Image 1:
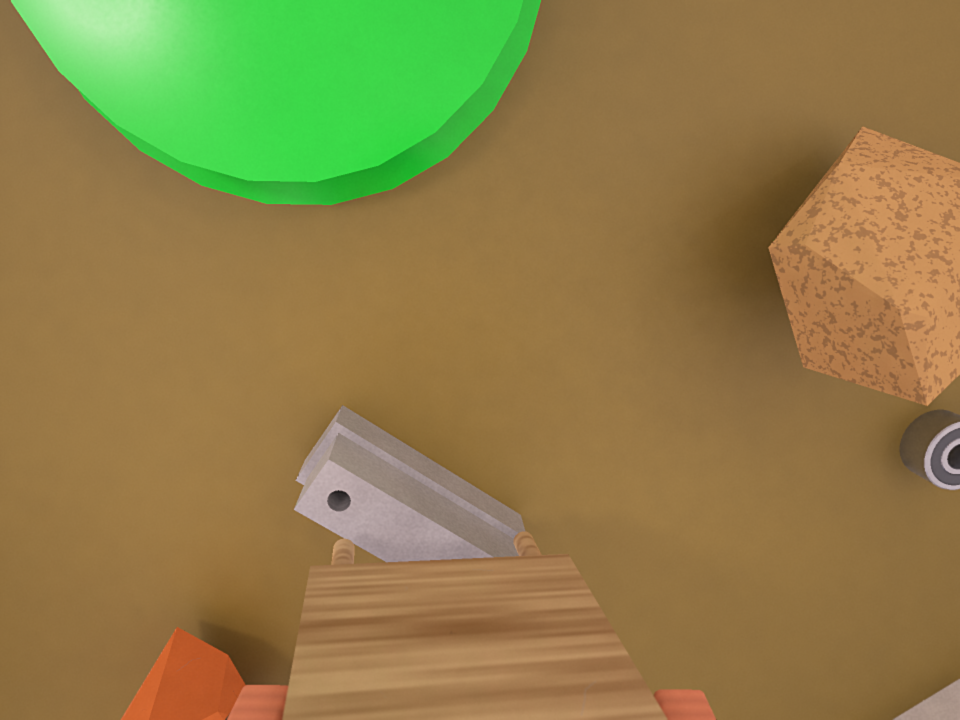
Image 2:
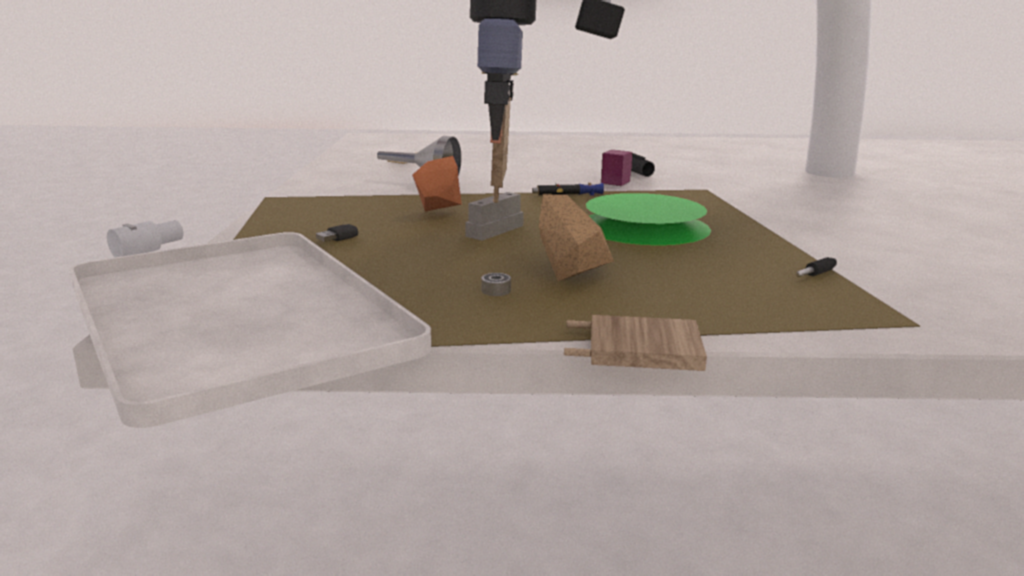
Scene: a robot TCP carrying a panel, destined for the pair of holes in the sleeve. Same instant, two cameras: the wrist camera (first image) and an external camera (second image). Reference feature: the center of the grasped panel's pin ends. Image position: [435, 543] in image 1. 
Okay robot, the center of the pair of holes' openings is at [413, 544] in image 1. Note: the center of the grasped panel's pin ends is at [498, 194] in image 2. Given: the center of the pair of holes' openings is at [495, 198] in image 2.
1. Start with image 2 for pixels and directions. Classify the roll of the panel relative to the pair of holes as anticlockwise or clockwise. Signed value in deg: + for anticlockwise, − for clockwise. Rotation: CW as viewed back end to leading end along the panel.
33

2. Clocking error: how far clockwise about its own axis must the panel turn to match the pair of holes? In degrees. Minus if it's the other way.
33

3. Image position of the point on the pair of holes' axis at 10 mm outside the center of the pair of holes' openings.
[495, 187]

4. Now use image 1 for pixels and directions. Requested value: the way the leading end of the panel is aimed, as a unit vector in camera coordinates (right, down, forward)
[-0.16, -0.20, 0.97]

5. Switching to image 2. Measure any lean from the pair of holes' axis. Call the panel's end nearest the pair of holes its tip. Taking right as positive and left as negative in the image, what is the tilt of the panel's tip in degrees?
-3°

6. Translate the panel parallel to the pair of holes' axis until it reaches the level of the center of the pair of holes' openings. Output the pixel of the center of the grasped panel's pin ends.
[498, 200]

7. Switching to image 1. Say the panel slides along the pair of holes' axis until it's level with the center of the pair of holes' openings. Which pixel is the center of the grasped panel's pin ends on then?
[435, 532]

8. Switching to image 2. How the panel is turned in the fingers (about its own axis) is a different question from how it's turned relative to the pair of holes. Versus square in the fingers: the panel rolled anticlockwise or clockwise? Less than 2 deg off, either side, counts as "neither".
neither

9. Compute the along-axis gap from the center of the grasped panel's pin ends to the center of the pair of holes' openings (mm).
4.6 mm

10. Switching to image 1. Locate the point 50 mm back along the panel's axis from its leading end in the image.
[468, 705]

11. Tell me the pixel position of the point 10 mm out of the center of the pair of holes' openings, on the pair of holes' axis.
[412, 568]

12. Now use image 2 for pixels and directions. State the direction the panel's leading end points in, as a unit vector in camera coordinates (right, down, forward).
[-0.06, 0.90, 0.43]

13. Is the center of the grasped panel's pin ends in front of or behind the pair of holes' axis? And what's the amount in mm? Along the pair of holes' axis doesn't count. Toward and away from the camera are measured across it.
In front, 5.2 mm

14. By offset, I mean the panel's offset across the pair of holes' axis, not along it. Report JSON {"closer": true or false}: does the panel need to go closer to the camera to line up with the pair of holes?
{"closer": false}

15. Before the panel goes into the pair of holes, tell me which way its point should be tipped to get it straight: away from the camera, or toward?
Toward

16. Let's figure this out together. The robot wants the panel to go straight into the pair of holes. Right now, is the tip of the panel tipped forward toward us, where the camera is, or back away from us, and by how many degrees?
Back away from us, 5 degrees.

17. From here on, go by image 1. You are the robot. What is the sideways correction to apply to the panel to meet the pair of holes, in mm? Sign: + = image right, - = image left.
-4.9 mm
